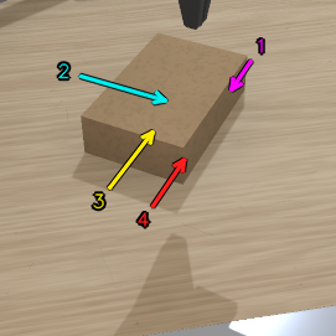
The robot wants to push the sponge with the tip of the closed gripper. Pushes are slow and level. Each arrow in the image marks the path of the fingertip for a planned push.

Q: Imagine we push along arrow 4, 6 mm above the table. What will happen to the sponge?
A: It slides, and turns counterclockwise by about 10° (seen from above).
